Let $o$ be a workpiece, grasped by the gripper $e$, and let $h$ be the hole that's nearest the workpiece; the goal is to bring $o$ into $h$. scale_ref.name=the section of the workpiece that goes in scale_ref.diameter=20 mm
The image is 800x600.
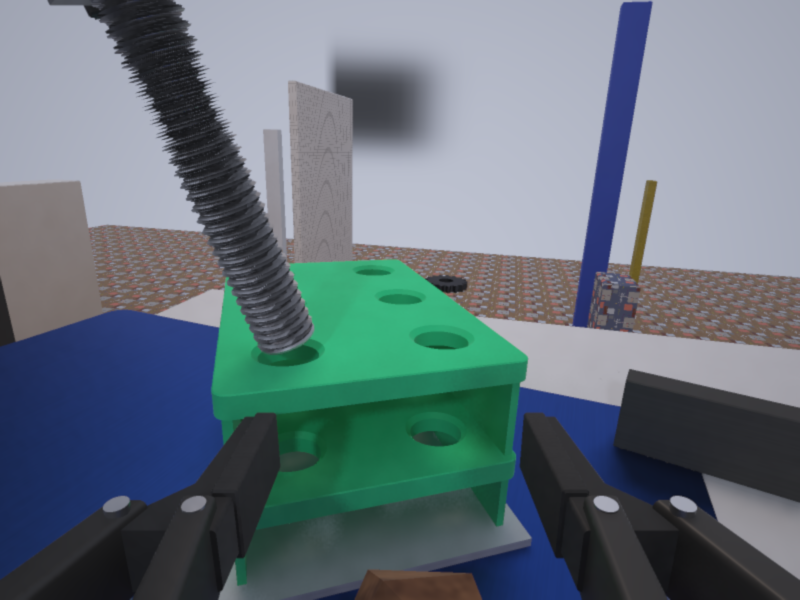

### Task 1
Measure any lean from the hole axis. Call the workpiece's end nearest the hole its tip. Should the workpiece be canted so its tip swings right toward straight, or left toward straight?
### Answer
Left
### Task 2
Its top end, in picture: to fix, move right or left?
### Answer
right
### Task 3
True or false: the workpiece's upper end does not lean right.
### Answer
true
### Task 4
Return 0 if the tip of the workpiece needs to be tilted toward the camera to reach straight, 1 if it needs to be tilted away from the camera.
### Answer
0
